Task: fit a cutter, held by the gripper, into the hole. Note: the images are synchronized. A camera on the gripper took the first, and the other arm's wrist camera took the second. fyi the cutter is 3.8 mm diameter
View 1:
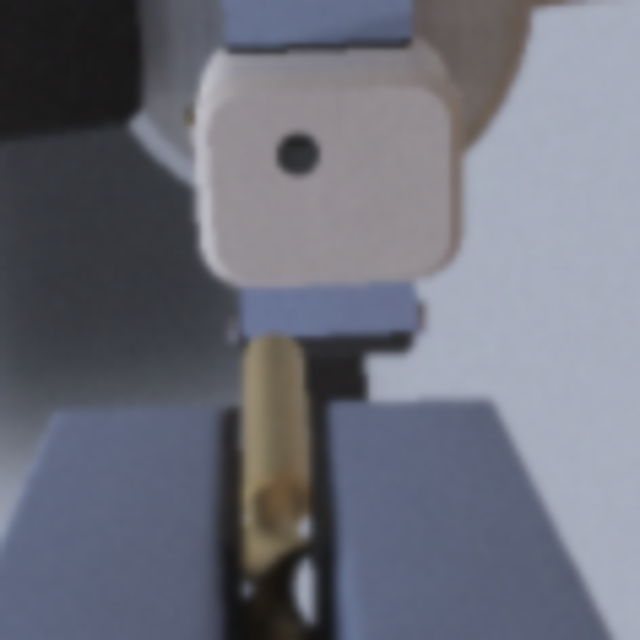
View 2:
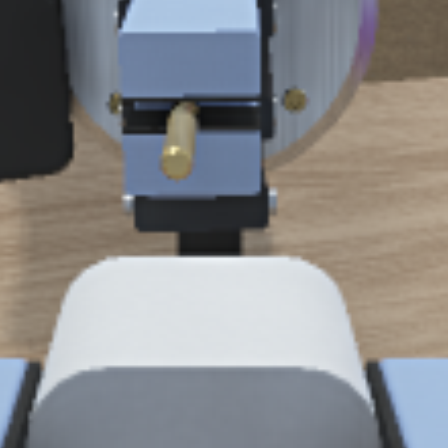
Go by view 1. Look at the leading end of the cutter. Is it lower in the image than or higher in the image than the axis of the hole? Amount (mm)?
0.1 mm lower

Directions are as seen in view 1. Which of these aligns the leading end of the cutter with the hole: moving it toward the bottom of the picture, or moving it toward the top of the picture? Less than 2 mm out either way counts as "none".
none

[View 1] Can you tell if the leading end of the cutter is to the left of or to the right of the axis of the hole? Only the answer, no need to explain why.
Left

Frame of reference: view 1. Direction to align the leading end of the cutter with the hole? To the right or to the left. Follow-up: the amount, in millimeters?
1.9 mm right

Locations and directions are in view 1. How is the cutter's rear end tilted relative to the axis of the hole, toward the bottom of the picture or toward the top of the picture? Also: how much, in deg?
1° down

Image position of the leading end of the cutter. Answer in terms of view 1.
(273, 358)

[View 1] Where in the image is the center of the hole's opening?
(298, 154)

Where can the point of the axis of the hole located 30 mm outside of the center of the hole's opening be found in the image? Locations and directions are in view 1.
(300, 238)

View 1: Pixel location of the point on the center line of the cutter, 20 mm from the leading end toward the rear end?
(276, 481)

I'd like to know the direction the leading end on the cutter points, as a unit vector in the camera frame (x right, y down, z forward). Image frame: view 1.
[-0.02, -0.42, 0.91]

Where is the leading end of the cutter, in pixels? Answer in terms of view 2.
(176, 164)

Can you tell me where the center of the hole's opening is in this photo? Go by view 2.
(163, 378)

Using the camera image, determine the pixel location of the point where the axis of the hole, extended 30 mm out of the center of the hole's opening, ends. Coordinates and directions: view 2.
(171, 258)

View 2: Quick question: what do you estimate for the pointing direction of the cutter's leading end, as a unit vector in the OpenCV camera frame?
[-0.02, 0.41, -0.91]

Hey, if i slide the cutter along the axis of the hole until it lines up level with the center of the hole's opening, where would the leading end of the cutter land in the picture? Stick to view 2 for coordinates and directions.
(162, 354)

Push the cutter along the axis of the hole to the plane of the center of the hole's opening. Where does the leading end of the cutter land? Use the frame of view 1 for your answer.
(277, 155)

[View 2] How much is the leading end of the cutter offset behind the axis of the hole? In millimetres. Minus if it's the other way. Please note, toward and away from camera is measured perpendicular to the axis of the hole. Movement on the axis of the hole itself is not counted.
-1.9

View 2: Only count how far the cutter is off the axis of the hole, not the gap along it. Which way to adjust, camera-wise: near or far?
Far.
